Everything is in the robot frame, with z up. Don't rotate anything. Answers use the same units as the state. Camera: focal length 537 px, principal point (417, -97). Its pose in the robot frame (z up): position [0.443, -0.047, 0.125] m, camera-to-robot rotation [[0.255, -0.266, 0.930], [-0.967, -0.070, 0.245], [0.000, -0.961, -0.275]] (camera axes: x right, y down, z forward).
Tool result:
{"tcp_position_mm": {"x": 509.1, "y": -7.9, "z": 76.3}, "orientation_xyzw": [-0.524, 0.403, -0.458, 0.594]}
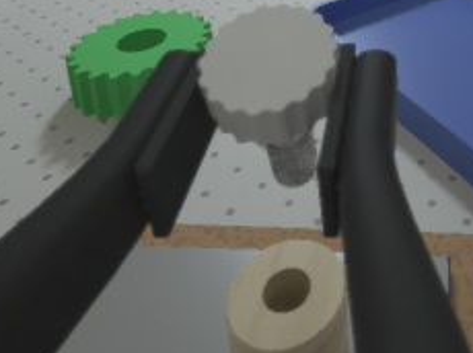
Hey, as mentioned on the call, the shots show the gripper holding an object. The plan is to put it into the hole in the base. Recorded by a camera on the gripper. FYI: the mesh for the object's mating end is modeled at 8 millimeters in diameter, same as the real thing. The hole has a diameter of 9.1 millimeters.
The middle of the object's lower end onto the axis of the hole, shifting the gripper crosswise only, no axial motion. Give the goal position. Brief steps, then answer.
Now at {"x": 509.1, "y": -7.9, "z": 76.3}
Move by {"x": -0.1, "y": 3.9, "z": 0.0}
x: 509.1 - 0.1 = 509.0
y: -7.9 + 3.9 = -4.0
z: 76.3 + 0.0 = 76.3
Final answer: {"x": 509.0, "y": -4.0, "z": 76.3}
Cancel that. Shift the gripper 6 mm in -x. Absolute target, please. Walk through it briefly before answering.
Now at {"x": 509.1, "y": -7.9, "z": 76.3}
Move by {"x": -6.0, "y": 0.0, "z": 0.0}
x: 509.1 - 6.0 = 503.1
y: -7.9 + 0.0 = -7.9
z: 76.3 + 0.0 = 76.3
Final answer: {"x": 503.1, "y": -7.9, "z": 76.3}
